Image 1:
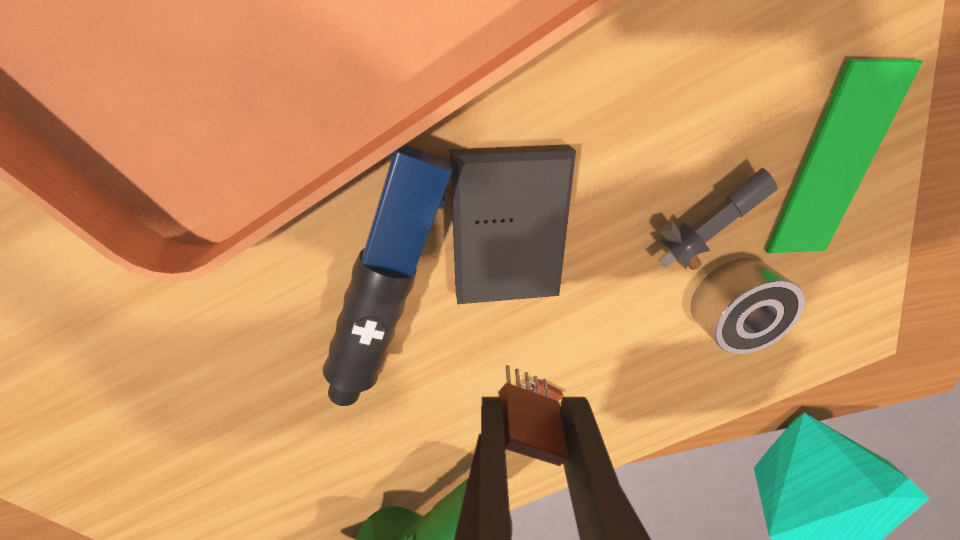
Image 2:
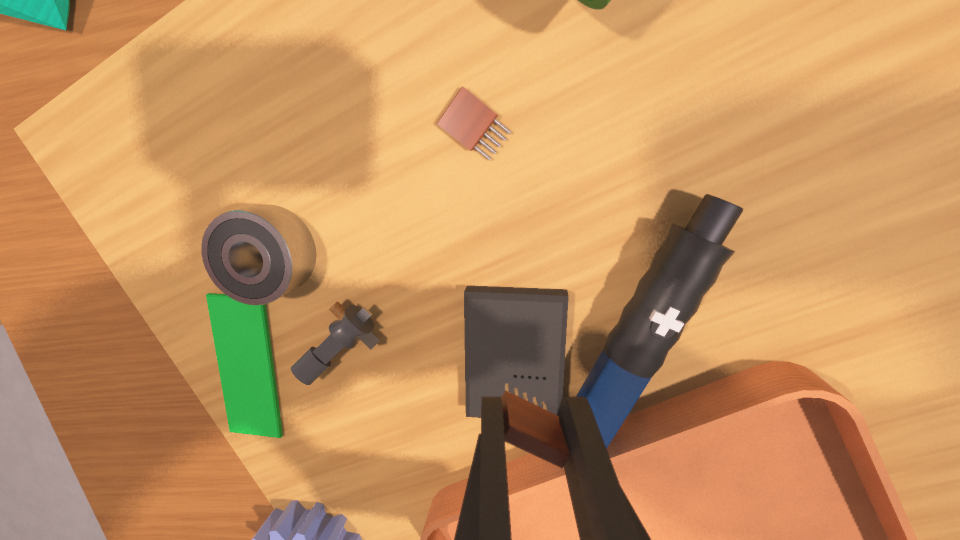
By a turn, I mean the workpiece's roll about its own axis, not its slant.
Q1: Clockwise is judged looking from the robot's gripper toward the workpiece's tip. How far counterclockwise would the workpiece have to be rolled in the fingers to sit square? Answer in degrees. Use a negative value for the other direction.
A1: +28
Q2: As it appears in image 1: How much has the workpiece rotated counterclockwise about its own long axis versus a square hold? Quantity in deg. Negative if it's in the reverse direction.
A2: -28
